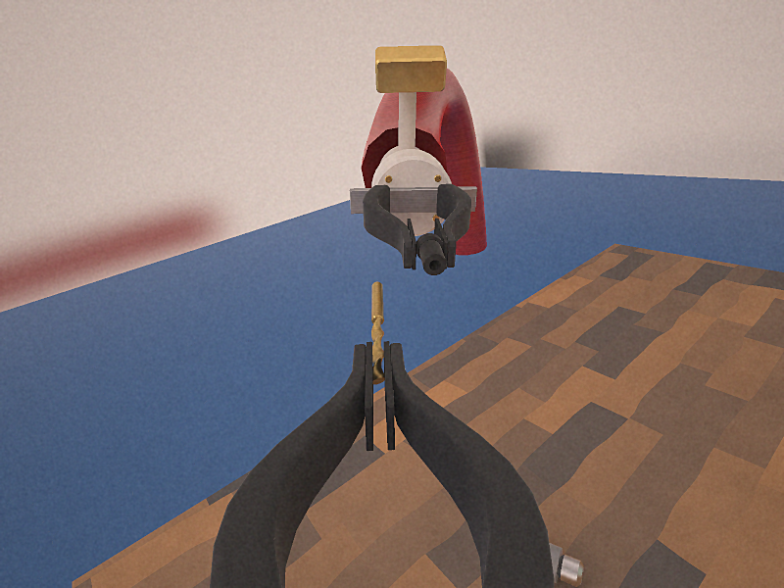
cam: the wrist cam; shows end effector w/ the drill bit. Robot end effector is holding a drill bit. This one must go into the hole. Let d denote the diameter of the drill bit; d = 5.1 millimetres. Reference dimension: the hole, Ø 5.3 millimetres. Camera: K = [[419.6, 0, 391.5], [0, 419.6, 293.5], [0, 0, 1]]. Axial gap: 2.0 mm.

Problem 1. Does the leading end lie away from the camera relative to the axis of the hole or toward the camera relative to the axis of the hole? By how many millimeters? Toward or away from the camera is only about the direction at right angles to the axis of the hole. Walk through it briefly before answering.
Leading end at [377, 286], hole at [434, 265]
Gap along the axis ≈ 2.0 mm
Pushed straight in, it lands at [377, 284]
Its miss has a component of 9.2 px away from the camera
Scale that way ≈ 1.91 px/mm
Offset = 9.2 / 1.91 = 4.8 mm
Answer: Away, 4.8 mm

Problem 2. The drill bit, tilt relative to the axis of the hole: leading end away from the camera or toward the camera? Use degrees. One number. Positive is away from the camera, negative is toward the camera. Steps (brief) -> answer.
If it were straight, the drill bit would be seen about 28° from end-on
It's seen about 29° from end-on
Its back end leans 29 - 28 = 1° away from the camera, so its leading end points toward the camera
Answer: -1

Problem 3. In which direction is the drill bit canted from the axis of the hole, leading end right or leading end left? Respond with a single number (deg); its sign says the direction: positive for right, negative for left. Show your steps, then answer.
Leading end at [377, 286]
50 mm back along its center line: [378, 352]
If it were straight, that would be at [379, 351]
The difference has a component of 1.2 px left
At about 2.75 px/mm, that's 1.2 / 2.75 = 0.4 mm
Its back end leans asin(0.4 / 50) = 0° that way
Answer: 0
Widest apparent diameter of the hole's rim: 12 px
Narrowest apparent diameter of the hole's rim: 10 px
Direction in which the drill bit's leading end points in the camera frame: [-0.04, -0.50, 0.87]
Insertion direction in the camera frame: [-0.04, -0.49, 0.87]
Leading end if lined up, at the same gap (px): [435, 267]
